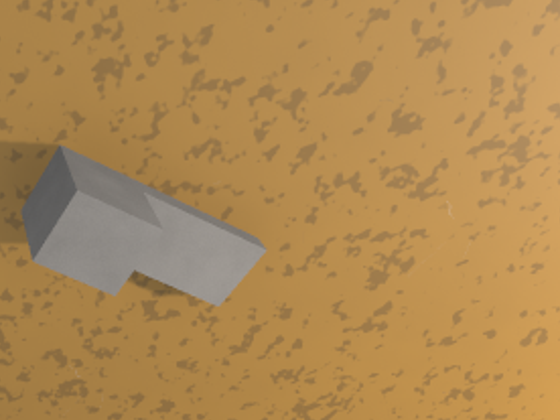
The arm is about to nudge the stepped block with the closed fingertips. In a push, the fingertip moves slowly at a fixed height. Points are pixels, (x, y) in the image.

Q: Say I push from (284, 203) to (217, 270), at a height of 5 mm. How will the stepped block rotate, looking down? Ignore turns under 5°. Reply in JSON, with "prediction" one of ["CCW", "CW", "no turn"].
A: {"prediction": "CW"}
